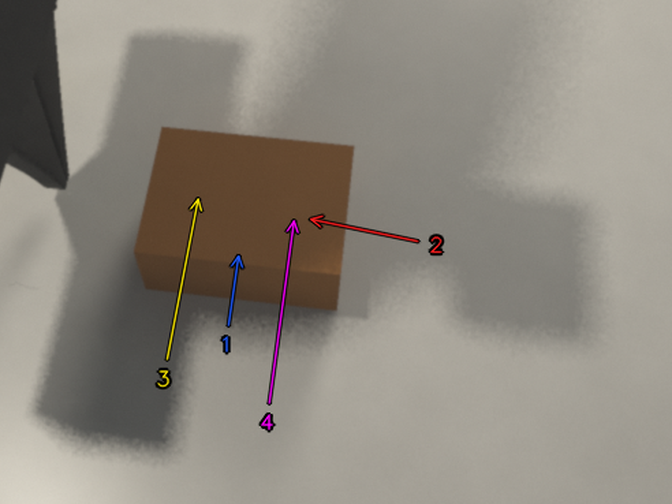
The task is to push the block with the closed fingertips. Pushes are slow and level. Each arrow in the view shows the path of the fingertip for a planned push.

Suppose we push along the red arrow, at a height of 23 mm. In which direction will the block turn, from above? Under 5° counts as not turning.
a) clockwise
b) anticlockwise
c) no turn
c

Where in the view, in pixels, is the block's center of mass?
(248, 218)

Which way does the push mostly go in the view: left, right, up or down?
left
